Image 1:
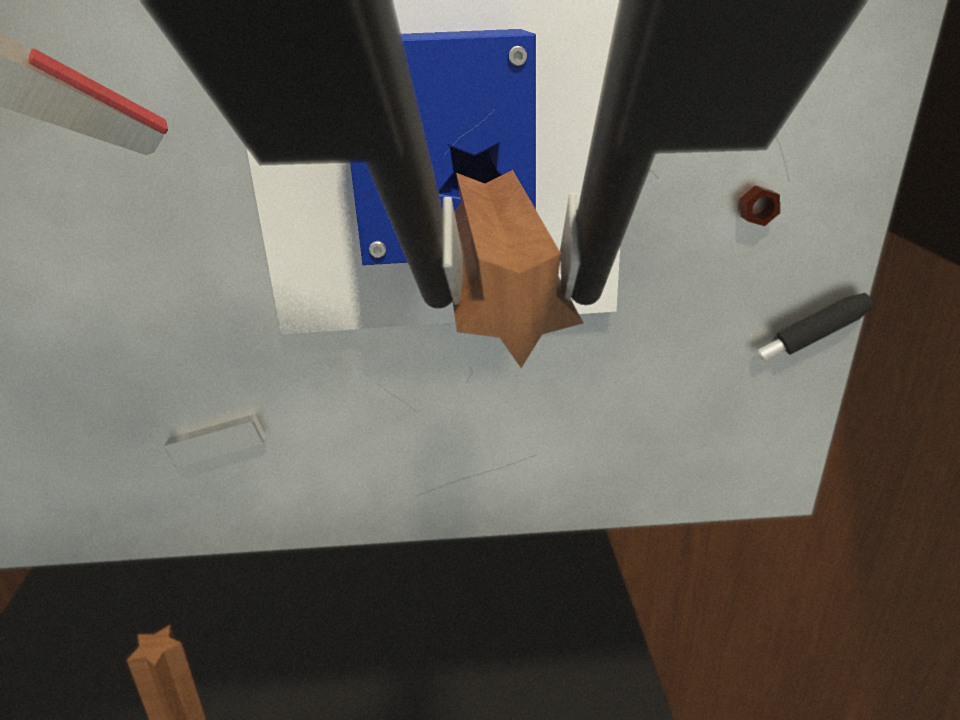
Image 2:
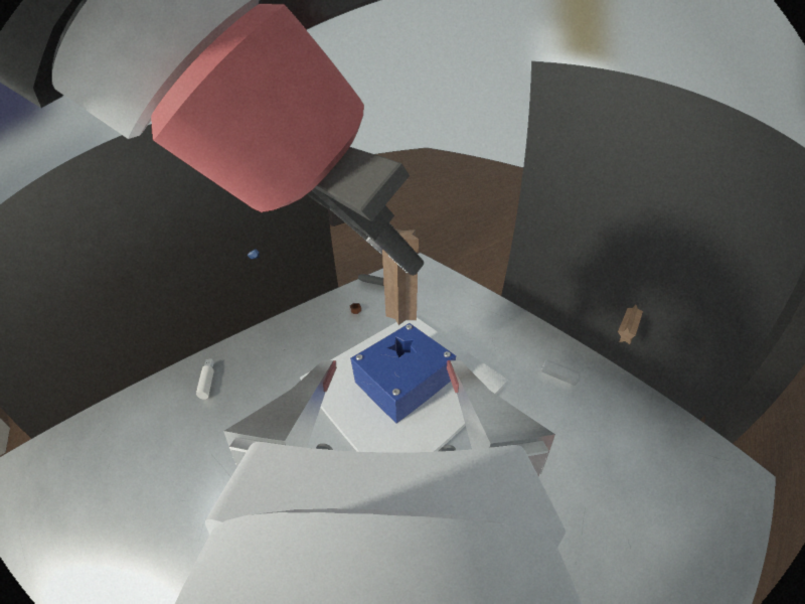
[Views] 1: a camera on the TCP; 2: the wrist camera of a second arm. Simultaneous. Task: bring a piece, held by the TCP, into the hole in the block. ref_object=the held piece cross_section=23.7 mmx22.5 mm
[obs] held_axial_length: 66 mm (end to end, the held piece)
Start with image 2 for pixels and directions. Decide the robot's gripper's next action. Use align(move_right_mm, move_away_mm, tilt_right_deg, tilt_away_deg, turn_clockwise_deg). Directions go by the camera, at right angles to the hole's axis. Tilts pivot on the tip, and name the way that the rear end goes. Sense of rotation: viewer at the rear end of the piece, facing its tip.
align(-0.1, 0.0, 0, 0, 0)
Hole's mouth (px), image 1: (475, 179)
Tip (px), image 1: (485, 209)
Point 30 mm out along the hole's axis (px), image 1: (484, 205)
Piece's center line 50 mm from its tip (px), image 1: (509, 276)
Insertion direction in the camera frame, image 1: [-0.09, -0.46, 0.89]
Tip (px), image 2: (402, 315)
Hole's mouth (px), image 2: (402, 346)
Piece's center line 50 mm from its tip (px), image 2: (401, 257)
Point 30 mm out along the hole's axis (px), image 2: (402, 319)
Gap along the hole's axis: 0.0342 m
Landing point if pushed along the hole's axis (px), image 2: (402, 346)
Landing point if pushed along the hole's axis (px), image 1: (475, 179)
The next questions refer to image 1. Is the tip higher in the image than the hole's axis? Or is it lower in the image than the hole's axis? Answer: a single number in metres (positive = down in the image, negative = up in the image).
+0.0001
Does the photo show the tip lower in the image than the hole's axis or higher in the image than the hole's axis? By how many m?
Lower, 0.0001 m
